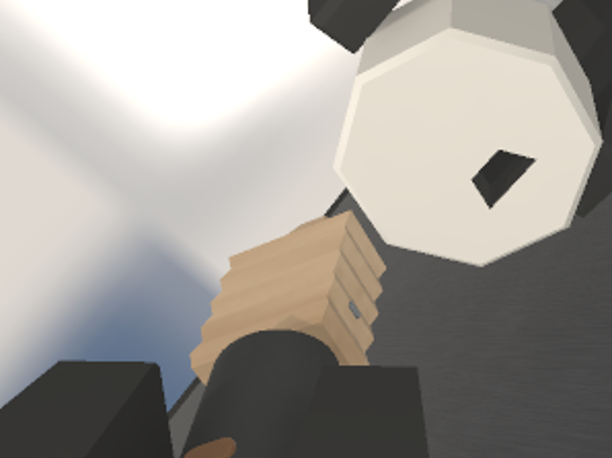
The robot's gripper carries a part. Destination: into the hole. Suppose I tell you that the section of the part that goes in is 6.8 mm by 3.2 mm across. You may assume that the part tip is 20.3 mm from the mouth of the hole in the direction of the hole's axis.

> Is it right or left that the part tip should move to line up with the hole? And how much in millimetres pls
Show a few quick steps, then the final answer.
Leading end at (317, 227), hole at (499, 174)
Gap along the axis ≈ 20.3 mm
Pushed straight in, it lands at (344, 124)
Its miss has a component of 159.0 px left
Scale that way ≈ 9.52 px/mm
Offset = 159.0 / 9.52 = 16.7 mm
Final answer: right, 16.7 mm
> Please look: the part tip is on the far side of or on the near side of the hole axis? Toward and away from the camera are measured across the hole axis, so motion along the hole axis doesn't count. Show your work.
Leading end at (317, 227), hole at (499, 174)
Gap along the axis ≈ 20.3 mm
Pushed straight in, it lands at (344, 124)
Its miss has a component of 34.2 px to the near side
Scale that way ≈ 8.41 px/mm
Offset = 34.2 / 8.41 = 4.1 mm
Final answer: near side
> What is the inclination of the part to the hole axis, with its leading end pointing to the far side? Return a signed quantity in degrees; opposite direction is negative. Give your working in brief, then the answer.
If it were straight, the part would be seen about 33° from end-on
It's seen about 35° from end-on
Its back end leans 35 - 33 = 2° to the far side, so its leading end points to the near side
Final answer: -2
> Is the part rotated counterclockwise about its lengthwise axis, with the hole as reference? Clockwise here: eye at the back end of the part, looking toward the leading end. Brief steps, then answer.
Across its leading end, its midline runs from (299, 234) to (336, 220)
Matched to the hole, that would run from (306, 240) to (329, 213)
So it's rolled about 27° clockwise
Final answer: no
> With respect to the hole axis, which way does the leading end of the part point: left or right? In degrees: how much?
right, 1°
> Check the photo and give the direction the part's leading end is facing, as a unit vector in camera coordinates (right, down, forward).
[0.02, -0.50, 0.86]
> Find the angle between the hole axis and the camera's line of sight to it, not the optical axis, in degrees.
29°
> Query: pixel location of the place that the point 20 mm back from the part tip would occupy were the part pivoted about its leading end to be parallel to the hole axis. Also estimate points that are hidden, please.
(279, 377)
